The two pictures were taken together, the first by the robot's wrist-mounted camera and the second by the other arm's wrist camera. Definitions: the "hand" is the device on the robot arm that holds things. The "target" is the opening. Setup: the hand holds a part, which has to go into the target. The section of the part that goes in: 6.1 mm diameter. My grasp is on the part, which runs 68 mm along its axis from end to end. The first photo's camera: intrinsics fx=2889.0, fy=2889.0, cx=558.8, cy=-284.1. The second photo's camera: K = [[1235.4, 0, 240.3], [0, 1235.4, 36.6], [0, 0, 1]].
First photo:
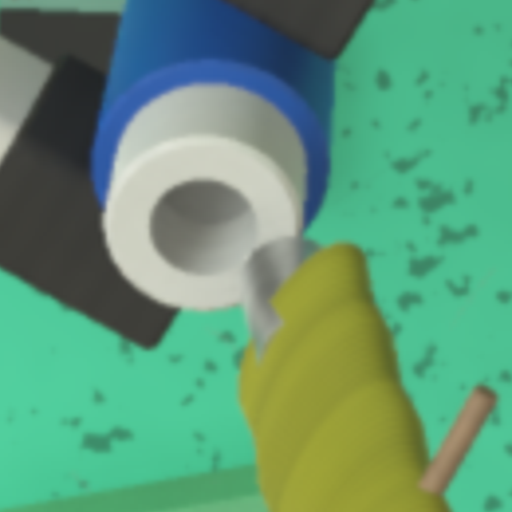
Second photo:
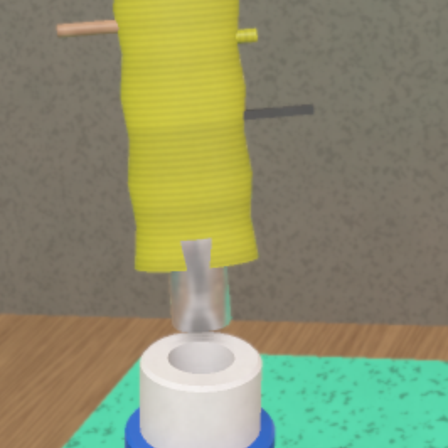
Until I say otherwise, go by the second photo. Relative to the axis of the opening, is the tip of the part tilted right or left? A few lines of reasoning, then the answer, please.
Tip at (201, 323)
30 mm back along its center line: (178, 31)
If it were straight, that would be at (205, 37)
The difference has a component of 28.0 px left
At about 10.17 px/mm, that's 28.0 / 10.17 = 2.8 mm
Its rear end leans asin(2.8 / 30) = 5° that way, so its tip points right
=> Right

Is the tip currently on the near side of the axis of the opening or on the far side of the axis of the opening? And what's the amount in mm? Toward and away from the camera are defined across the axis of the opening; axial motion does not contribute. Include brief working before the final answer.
The second photo: tip at (201, 323), opening at (201, 357)
The first photo: tip at (287, 278), opening at (203, 227)
Let g be the gap along the axis, d the offset away from the second photo's camera, and s the offset to the right in the second photo
s ≈ 0.0 mm
In the second photo it looks 3.4 mm out along the axis: 0.88 g + 0.47 d = 3.4
In the first photo it looks 5.4 mm across the axis (right is positive): 0.92 d - 0.4 s = 5.4
Solving: g = 0.7 mm, d = 5.9 mm
=> Far side, 5.9 mm

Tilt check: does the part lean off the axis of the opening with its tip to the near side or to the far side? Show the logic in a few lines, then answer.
If it were straight, the part would be seen about 64° from end-on
It's seen about 73° from end-on
Its rear end leans 73 - 64 = 9° to the far side, so its tip points to the near side
=> Near side
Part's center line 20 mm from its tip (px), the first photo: (341, 464)
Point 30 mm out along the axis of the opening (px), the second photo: (205, 59)
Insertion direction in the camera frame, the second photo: [-0.02, 0.97, 0.23]
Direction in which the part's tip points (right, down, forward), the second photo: [0.08, 0.99, 0.07]
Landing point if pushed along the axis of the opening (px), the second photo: (201, 329)
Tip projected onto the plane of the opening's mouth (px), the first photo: (288, 272)
